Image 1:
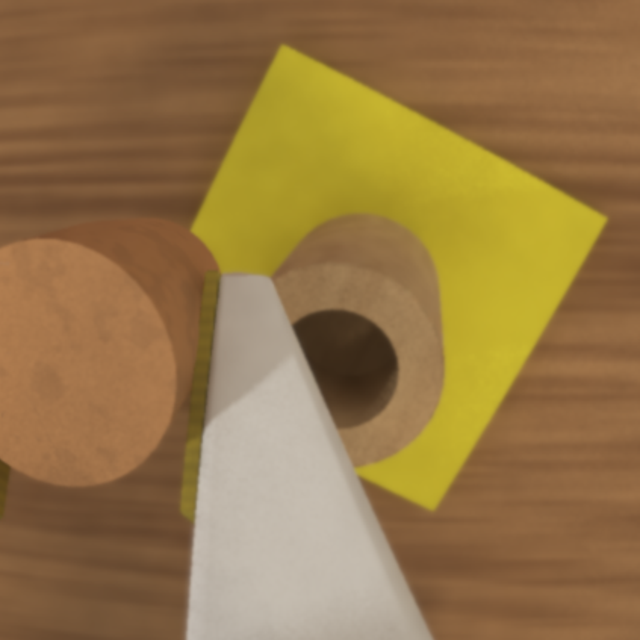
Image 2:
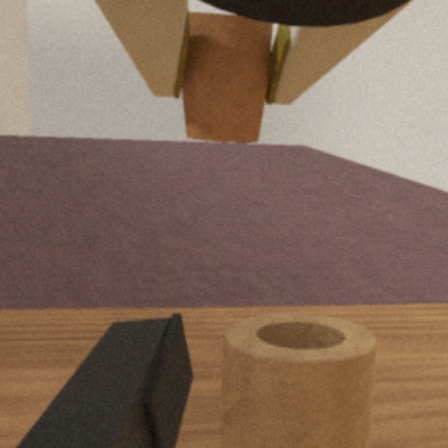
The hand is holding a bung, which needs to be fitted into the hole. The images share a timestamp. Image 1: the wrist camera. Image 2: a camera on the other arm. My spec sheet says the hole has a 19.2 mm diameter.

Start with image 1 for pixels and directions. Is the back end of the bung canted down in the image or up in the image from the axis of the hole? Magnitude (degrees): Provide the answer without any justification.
0°
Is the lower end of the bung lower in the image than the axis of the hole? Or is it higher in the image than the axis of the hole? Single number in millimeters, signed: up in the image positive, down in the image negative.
21.2
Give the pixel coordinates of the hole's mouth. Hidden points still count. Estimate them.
(335, 370)
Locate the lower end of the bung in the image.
(152, 292)
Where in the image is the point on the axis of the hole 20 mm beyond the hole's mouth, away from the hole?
(320, 419)
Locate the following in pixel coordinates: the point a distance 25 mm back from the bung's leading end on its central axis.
(57, 364)
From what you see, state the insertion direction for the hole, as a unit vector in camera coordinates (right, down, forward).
[0.03, -0.23, 0.97]
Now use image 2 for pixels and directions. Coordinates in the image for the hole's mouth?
(301, 335)
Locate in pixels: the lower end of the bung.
(222, 139)
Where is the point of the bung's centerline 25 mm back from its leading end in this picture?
(226, 20)
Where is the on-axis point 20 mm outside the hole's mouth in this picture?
(306, 244)
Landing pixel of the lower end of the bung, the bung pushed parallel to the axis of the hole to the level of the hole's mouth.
(217, 308)
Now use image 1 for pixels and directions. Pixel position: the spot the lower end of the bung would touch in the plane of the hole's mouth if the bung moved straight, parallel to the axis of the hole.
(232, 231)
